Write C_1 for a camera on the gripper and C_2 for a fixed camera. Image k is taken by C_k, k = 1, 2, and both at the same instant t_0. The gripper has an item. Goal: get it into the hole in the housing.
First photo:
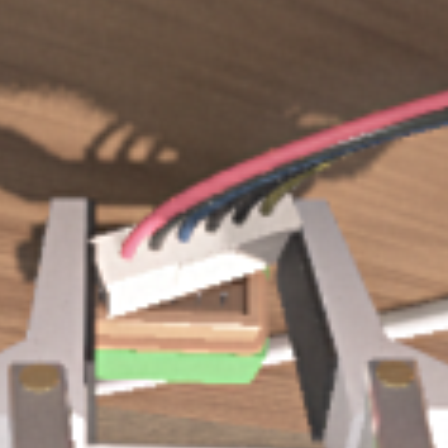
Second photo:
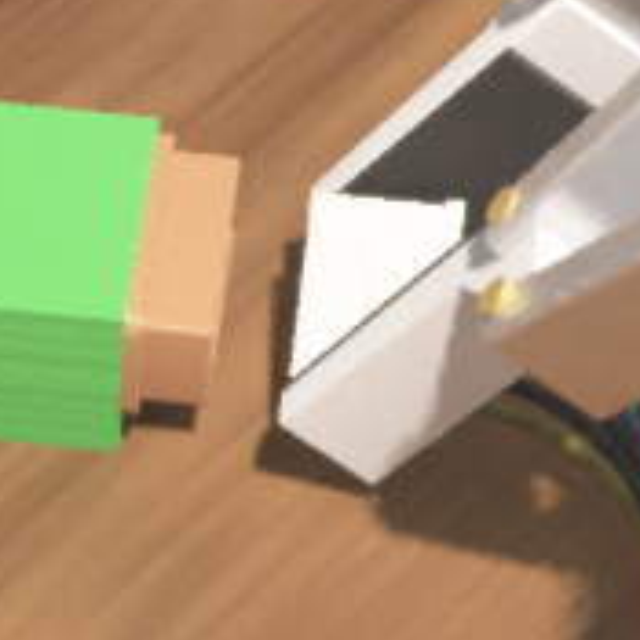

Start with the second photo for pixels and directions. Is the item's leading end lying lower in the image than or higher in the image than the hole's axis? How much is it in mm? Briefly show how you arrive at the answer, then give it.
Leading end at [299, 308], hole at [224, 280]
Gap along the axis ≈ 9.5 mm
Pushed straight in, it lands at [221, 300]
Its miss has a component of 19.6 px toward the bottom of the picture
Scale that way ≈ 8.33 px/mm
Offset = 19.6 / 8.33 = 2.4 mm
Answer: lower, 2.4 mm
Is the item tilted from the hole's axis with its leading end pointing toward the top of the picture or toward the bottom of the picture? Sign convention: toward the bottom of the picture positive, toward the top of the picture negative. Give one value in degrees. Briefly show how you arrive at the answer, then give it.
Leading end at [299, 308]
10 mm back along its center line: [382, 316]
If it were straight, that would be at [382, 316]
The difference has a component of 0.0 px toward the top of the picture
At about 8.36 px/mm, that's 0.0 / 8.36 = 0.0 mm
Its tail end leans asin(0.0 / 10) = 0° that way
Answer: 0
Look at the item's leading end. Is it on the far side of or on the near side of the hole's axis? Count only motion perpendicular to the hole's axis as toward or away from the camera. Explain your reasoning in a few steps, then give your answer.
The second photo: leading end at [299, 308], hole at [224, 280]
The first photo: leading end at [187, 271], hole at [163, 289]
Let g be the gap along the axis, d the offset away from the second photo's camera, and s the offset downward in the second photo
s ≈ 2.4 mm
In the second photo it looks 9.3 mm out along the axis: 1.0 g + 0.05 d = 9.3
In the first photo it looks 3.1 mm across the axis (right is positive): -0.86 d + 0.51 s = 3.1
Solving: g = 9.4 mm, d = -2.2 mm
Answer: near side
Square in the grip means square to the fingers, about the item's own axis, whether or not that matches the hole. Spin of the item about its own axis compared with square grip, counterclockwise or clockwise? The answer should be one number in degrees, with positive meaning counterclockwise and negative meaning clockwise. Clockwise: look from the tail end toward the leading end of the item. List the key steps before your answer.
Across its leading end, its midline runs from [287, 411] to [312, 206]
Square in the fingers, that would run from [288, 388] to [310, 229]
So it's rolled about 18° counterclockwise
Answer: 18
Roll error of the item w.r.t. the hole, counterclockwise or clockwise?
counterclockwise
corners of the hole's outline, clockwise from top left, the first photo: [77, 265], [248, 272], [248, 314], [75, 307]
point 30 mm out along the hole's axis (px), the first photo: [175, 227]
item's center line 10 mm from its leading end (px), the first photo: [192, 250]
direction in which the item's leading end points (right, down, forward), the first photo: [0.00, 0.33, 0.94]
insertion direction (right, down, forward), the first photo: [0.00, 0.33, 0.94]
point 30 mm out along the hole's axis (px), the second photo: [472, 306]
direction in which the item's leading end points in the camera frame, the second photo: [-0.99, -0.11, 0.06]
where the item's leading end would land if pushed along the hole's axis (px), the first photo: [182, 288]
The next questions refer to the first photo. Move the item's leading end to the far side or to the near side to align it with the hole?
near side
